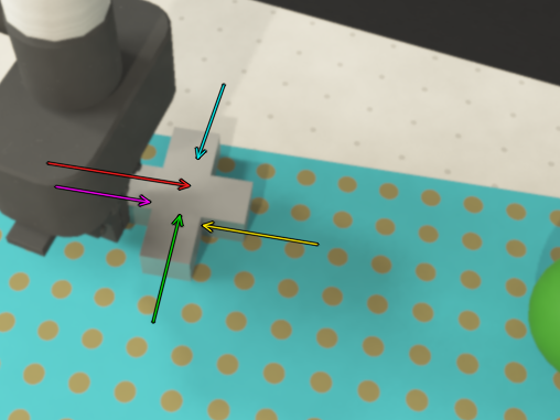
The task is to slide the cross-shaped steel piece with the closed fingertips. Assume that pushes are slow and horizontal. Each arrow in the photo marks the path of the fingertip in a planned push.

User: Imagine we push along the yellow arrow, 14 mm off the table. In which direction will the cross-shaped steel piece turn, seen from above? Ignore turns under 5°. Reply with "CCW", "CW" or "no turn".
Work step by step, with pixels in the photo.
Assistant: The push goes from (317, 244) to (203, 225).
In the photo, it goes mostly left.
The center of mass is at (182, 201).
The push's line passes below the center of mass.
Pushing left, below the center of mass, turns it clockwise.
Answer: CW
